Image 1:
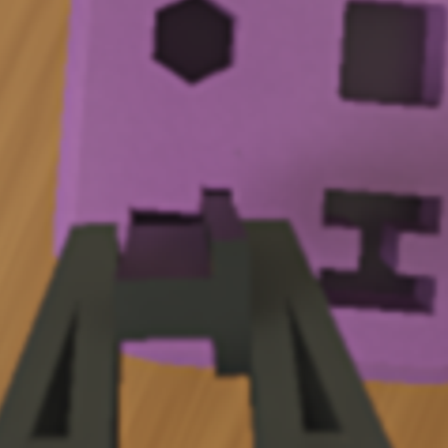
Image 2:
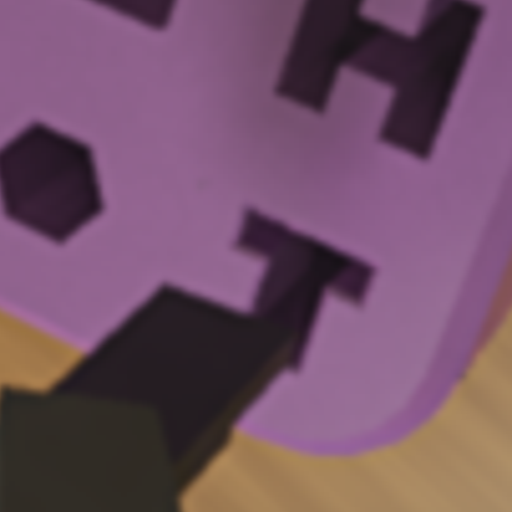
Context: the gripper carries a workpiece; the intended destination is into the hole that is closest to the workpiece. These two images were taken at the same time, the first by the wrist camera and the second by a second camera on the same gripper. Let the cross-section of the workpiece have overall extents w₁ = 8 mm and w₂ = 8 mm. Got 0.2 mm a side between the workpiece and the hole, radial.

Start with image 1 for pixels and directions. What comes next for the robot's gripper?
Twist the workpiece 6° clockwise, as seen from its tail end. Then push it straight in.
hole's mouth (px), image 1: (180, 235)
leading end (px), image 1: (180, 248)
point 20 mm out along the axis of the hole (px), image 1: (180, 263)
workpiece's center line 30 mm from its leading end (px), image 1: (182, 300)
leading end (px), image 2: (215, 369)
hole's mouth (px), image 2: (288, 297)
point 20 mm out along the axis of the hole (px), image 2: (159, 431)
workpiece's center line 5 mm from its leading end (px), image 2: (182, 404)
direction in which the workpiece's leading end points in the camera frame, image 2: [0.45, -0.30, 0.84]
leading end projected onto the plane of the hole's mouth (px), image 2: (285, 296)
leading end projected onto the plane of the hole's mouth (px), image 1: (180, 234)
